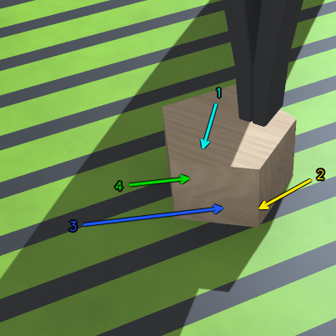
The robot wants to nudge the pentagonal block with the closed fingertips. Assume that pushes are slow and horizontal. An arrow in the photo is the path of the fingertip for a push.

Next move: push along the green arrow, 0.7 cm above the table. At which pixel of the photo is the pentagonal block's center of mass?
(225, 156)

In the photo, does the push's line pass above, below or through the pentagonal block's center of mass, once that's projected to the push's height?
Through it

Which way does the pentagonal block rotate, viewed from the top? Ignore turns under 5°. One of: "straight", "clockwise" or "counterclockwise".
straight
